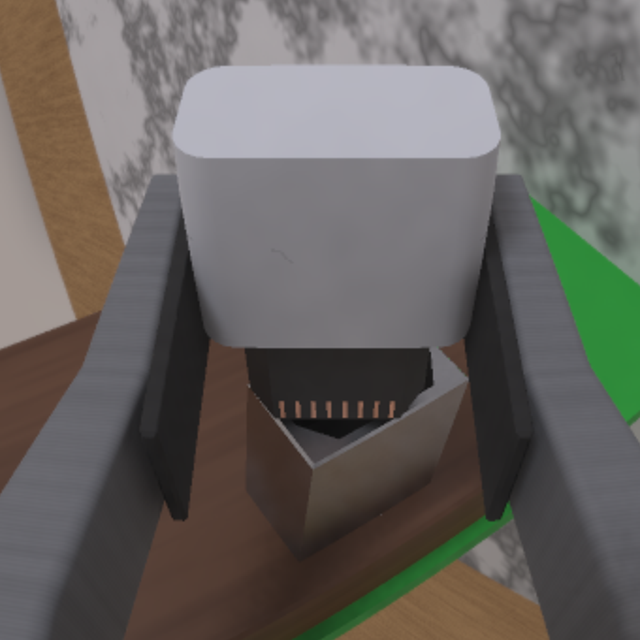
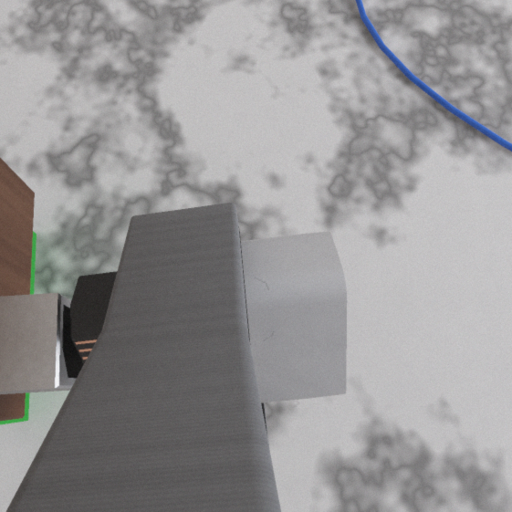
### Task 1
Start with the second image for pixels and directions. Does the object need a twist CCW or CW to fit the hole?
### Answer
It needs a 36° twist CCW.
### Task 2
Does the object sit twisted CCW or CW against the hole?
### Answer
It sits twisted 36° CW.
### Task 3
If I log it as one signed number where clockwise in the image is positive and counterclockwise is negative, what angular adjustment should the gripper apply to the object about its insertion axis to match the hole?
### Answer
-36°
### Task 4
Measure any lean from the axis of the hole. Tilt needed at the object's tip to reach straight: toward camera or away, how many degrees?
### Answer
Toward, 5°
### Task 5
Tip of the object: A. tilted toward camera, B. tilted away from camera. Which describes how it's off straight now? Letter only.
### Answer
B
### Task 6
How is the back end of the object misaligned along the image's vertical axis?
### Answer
Tilted up
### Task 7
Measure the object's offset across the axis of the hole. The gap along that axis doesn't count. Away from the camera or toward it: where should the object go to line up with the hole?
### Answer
Away from it
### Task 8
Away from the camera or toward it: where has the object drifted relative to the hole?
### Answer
Toward it
